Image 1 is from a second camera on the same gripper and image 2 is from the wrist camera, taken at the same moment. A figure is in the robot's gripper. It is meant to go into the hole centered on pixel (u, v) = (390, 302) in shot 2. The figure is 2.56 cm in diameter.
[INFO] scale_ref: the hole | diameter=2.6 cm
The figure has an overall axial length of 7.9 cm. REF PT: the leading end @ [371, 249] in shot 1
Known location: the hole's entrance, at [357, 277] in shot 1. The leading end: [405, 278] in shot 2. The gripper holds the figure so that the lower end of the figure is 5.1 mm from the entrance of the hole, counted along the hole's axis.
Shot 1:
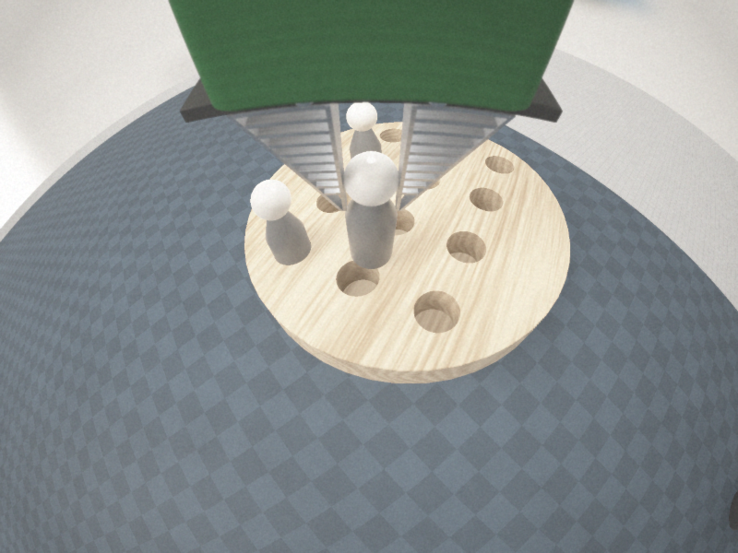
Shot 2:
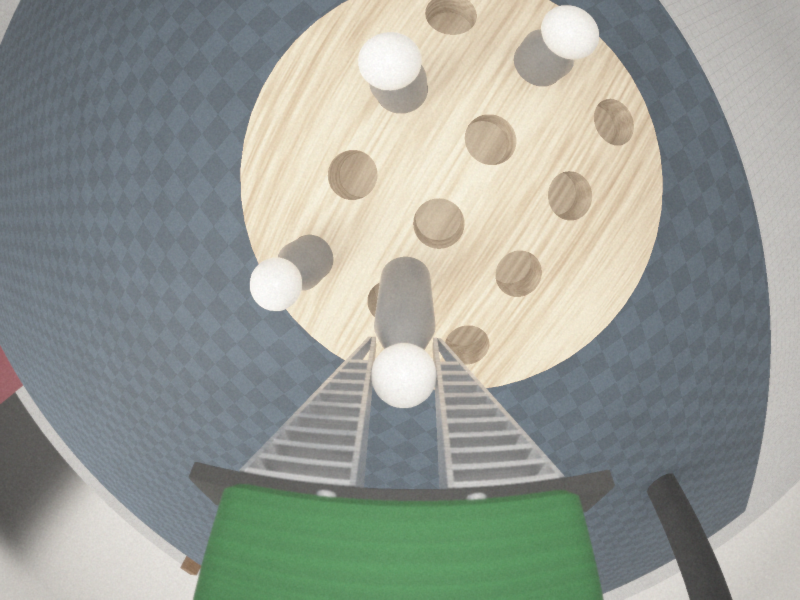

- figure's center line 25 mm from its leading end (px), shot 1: [371, 229]
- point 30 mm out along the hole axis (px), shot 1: [351, 245]
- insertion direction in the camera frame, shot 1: [0.08, 0.55, 0.83]
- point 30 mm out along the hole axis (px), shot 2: [382, 327]
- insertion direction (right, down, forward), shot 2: [0.09, -0.36, 0.93]
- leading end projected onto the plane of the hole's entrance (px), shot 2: [406, 275]
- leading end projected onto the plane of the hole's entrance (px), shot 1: [371, 255]

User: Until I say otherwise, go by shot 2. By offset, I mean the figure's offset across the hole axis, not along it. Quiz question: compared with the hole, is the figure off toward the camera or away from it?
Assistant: Toward it

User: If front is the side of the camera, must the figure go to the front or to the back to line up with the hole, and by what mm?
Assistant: To the back, 17.7 mm.

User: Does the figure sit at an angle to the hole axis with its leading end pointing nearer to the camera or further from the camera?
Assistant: nearer

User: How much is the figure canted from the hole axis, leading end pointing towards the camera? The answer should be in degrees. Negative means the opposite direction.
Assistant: 10.7

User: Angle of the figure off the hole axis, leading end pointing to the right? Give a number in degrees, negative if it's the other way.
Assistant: -7.4
